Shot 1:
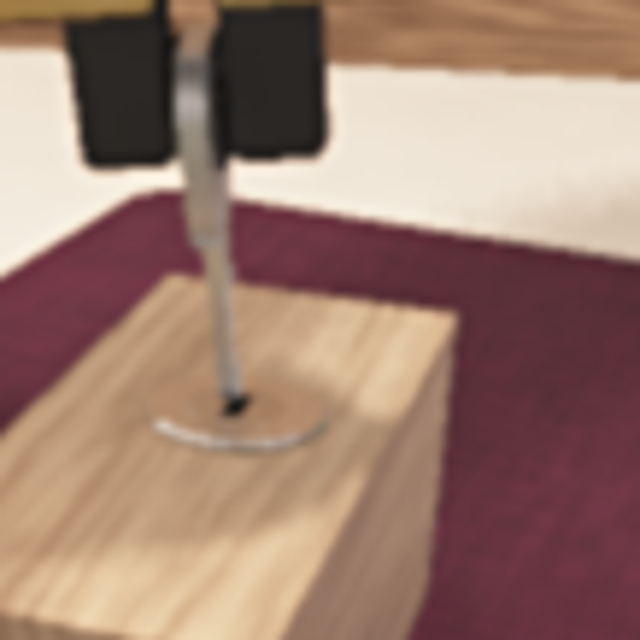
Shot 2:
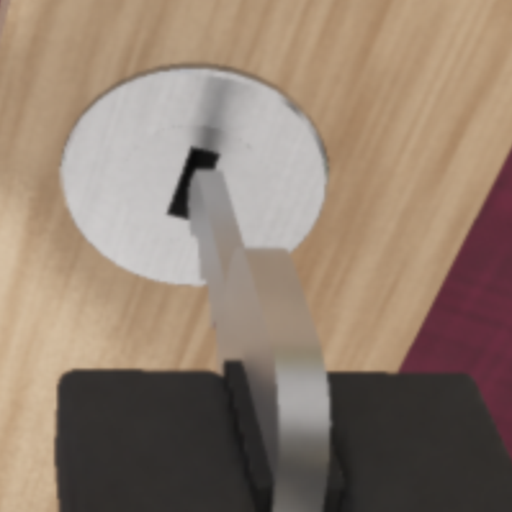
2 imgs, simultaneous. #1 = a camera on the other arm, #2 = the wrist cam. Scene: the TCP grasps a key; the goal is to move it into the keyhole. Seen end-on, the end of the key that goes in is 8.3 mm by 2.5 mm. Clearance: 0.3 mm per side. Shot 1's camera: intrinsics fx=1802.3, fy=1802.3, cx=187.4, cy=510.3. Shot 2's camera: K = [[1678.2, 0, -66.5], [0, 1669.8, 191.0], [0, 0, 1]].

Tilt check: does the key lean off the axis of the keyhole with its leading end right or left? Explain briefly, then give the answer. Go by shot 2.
Leading end at (202, 192)
30 mm back along its center line: (247, 366)
If it were straight, that would be at (198, 396)
The difference has a component of 47.9 px right
At about 12.04 px/mm, that's 47.9 / 12.04 = 4.0 mm
Its rear end leans asin(4.0 / 30) = 8° that way, so its leading end points left
So: Left
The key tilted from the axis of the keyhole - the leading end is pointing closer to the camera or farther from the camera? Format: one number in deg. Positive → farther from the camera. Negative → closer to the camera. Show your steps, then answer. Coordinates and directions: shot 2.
If it were straight, the key would be seen about 35° from end-on
It's seen about 30° from end-on
Its rear end leans 35 - 30 = 5° closer to the camera, so its leading end points farther from the camera
So: 5
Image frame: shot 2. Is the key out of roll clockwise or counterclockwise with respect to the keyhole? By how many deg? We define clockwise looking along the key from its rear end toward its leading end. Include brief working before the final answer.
Across its leading end, its midline runs from (189, 192) to (214, 193)
Matched to the keyhole, that would run from (189, 190) to (214, 195)
So it's rolled about 12° counterclockwise
So: 12° counterclockwise
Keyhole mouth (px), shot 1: (236, 405)
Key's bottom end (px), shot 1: (230, 396)
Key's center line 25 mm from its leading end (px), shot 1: (215, 235)
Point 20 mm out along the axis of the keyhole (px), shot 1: (243, 273)
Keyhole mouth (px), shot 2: (192, 184)
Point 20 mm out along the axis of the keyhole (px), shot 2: (189, 310)
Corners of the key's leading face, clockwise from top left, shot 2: (190, 181), (215, 182), (213, 203), (188, 203)
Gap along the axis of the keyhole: 1.5 mm
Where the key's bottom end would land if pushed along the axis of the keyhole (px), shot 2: (202, 184)
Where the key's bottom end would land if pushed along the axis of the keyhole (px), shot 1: (230, 405)
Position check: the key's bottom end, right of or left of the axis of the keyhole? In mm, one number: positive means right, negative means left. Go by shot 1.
-0.9
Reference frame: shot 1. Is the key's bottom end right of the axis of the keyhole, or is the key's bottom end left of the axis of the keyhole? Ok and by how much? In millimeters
0.9 mm left
